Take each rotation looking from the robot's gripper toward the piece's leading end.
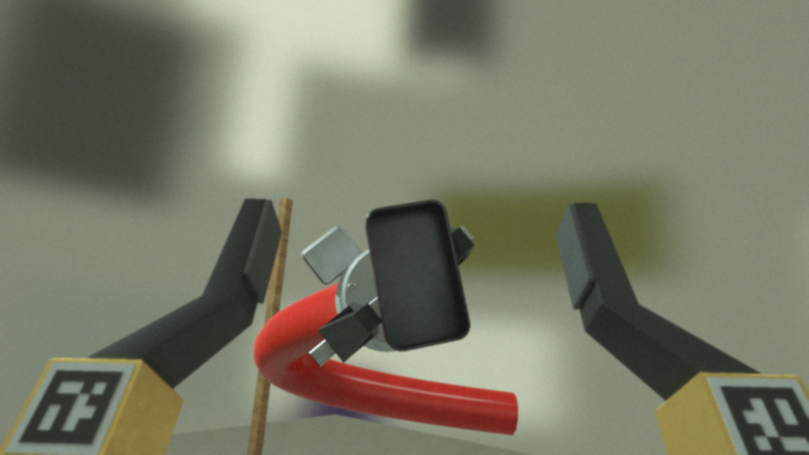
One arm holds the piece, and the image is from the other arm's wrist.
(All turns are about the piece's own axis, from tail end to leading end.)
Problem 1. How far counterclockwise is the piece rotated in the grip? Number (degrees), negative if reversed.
29
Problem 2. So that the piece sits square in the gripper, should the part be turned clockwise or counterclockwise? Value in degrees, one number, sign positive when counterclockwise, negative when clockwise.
-29
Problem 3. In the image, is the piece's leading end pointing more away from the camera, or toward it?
toward
